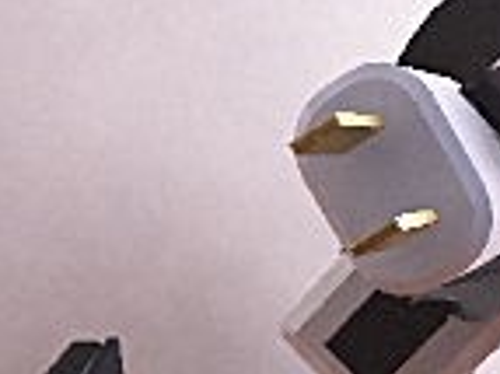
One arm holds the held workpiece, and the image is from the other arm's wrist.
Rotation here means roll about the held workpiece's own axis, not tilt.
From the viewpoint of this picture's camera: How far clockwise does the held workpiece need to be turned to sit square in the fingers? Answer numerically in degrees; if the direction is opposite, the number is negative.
-15
